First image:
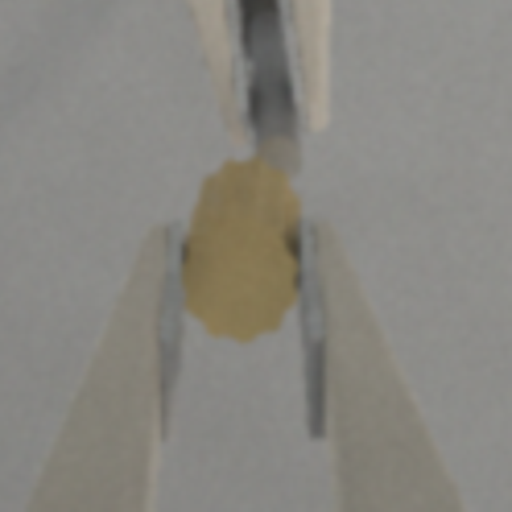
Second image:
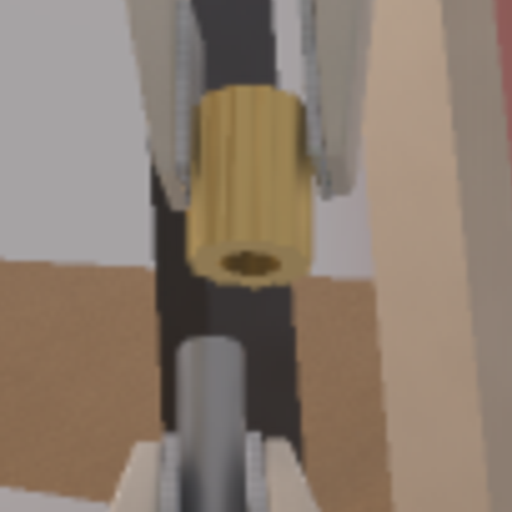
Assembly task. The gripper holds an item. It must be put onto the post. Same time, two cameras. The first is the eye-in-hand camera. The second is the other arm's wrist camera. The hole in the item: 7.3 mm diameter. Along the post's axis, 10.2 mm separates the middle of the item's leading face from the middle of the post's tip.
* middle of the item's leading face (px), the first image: (248, 213)
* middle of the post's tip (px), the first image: (278, 160)
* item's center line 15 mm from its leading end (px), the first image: (240, 265)
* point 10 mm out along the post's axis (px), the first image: (280, 195)
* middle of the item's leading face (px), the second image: (250, 264)
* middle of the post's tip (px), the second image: (210, 350)
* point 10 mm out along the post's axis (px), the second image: (209, 260)
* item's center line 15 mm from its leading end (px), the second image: (252, 138)
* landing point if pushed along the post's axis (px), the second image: (253, 355)
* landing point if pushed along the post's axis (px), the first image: (247, 176)

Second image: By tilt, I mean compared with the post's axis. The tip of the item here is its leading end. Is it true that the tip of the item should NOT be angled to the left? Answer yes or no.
yes

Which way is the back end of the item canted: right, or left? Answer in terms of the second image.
It's canted right.

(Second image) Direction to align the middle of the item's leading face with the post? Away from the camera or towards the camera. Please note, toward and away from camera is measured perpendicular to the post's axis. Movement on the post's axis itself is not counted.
towards

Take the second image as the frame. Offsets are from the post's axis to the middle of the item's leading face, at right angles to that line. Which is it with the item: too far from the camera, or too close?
Too far from the camera, 1.6 mm.
